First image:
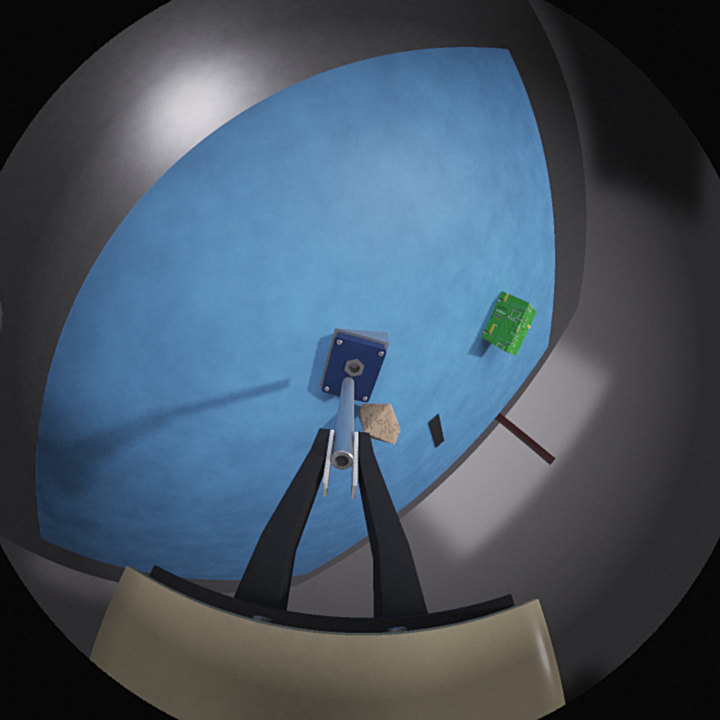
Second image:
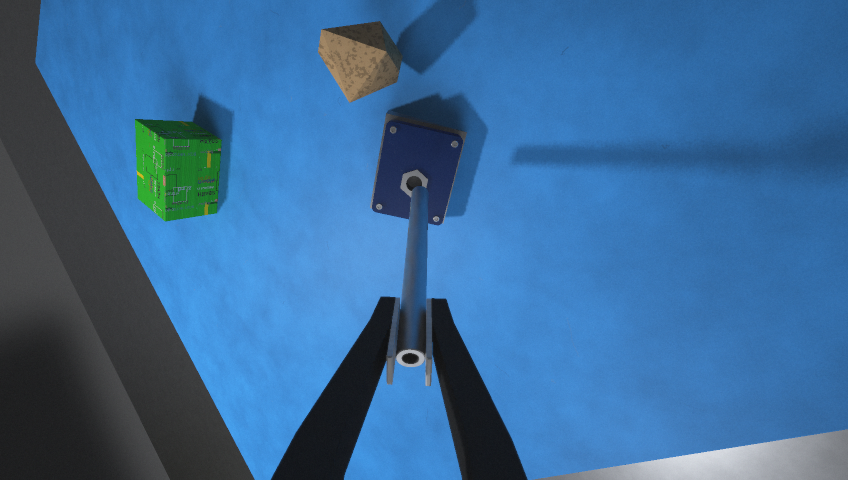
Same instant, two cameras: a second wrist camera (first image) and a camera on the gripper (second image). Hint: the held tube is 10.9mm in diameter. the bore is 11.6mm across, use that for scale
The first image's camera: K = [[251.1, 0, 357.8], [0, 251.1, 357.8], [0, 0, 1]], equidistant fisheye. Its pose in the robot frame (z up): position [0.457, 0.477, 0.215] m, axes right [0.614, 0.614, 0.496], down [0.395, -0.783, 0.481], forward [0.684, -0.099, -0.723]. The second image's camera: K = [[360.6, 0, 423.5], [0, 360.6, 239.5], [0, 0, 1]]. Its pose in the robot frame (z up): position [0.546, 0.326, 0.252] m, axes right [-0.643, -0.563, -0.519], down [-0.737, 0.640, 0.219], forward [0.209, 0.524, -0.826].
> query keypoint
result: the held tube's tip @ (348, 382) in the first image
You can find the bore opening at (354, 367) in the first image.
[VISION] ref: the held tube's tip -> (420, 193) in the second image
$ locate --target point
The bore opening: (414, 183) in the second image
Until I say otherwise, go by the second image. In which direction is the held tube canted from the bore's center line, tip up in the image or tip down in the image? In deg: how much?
13° up
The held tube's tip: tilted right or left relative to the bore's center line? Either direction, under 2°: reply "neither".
neither
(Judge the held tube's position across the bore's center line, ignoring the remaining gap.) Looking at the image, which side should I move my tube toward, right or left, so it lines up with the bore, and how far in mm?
Left, 4.8 mm
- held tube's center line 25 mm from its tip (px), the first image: (347, 391)
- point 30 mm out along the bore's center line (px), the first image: (353, 382)
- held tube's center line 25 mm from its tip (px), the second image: (418, 213)
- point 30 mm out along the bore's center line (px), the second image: (412, 194)
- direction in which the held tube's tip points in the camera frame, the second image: [0.02, -0.58, 0.81]
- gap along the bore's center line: 30.1 mm
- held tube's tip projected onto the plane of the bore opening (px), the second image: (420, 182)
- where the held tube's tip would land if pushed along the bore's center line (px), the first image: (349, 368)
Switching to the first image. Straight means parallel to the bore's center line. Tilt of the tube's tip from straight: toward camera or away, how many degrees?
Away, 13°
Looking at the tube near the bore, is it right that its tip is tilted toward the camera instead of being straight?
No
